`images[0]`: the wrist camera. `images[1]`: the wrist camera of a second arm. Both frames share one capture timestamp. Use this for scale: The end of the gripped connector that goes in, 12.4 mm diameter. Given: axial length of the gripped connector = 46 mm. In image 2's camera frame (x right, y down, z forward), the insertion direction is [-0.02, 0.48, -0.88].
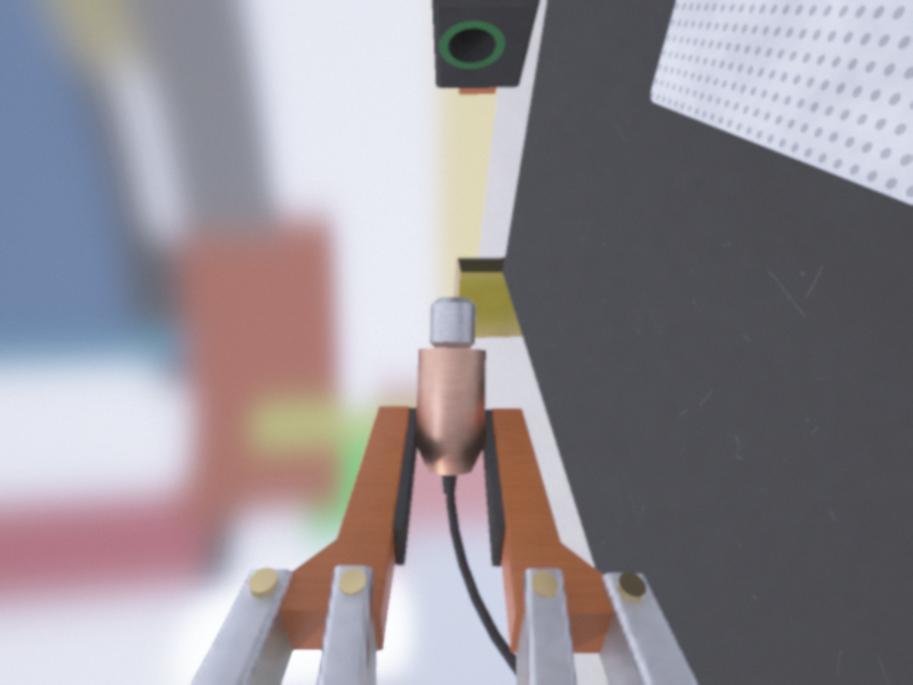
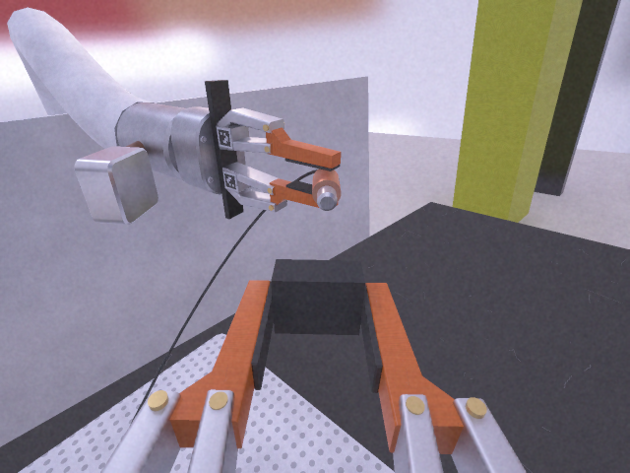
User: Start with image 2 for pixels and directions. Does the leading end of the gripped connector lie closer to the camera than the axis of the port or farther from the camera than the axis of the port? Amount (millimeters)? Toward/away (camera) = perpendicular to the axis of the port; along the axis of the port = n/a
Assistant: Closer, 6.4 mm
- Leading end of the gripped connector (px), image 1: [453, 299]
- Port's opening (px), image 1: [472, 46]
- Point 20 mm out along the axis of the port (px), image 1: [473, 118]
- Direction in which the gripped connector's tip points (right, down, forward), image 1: [0.02, -1.00, 0.07]
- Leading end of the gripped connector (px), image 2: [327, 203]
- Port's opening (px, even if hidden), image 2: [312, 278]
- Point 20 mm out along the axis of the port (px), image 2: [313, 253]
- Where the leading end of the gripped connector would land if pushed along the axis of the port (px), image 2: [330, 265]
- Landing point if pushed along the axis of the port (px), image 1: [447, 65]
